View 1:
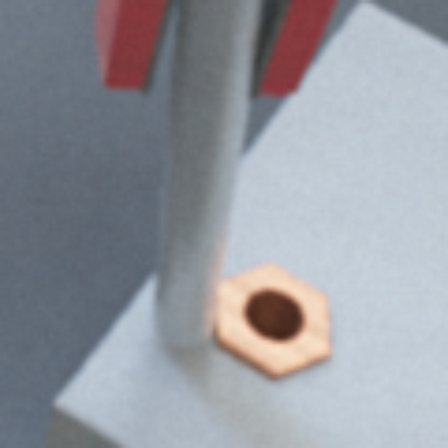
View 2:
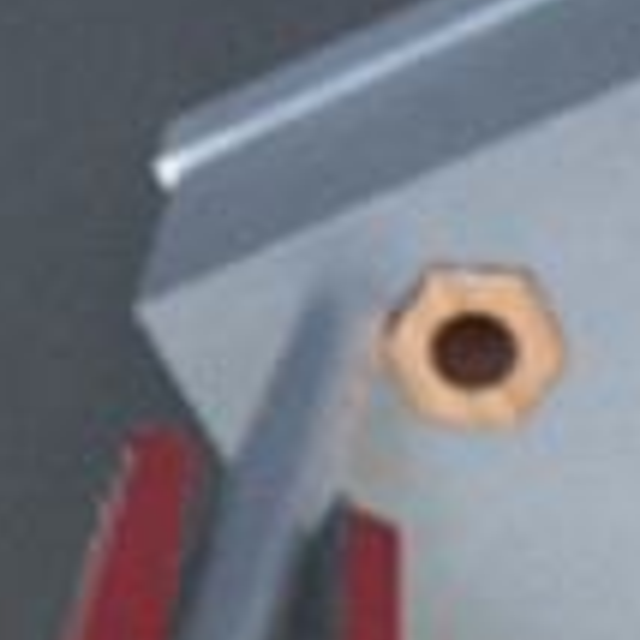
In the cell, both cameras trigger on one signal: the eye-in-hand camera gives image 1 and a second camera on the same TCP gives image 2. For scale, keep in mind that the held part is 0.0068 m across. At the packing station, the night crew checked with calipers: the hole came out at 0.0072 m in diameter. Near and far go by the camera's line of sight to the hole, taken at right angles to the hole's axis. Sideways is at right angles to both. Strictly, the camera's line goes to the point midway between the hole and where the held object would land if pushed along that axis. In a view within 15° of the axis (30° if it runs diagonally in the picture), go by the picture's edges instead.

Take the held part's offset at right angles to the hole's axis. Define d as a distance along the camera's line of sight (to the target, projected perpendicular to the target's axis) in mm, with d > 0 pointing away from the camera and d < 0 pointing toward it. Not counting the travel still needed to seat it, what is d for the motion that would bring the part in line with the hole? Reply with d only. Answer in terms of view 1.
5.2
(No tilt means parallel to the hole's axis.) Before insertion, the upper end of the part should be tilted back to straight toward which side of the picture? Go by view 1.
Right
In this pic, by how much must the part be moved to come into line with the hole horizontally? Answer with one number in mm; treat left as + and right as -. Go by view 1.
-9.1 mm
